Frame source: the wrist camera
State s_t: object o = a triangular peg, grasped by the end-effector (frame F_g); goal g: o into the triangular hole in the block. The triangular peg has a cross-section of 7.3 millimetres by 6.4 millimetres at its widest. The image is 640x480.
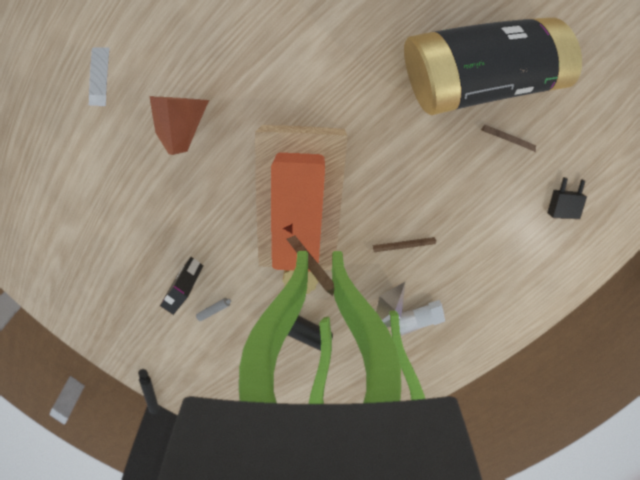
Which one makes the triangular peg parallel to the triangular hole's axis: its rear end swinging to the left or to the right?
Left
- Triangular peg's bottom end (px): (291, 239)
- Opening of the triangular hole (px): (288, 228)
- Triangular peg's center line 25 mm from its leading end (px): (305, 257)
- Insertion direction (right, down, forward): [0.00, -0.50, 0.87]
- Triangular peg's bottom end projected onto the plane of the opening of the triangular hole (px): (292, 229)
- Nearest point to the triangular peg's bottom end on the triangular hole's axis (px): (287, 238)
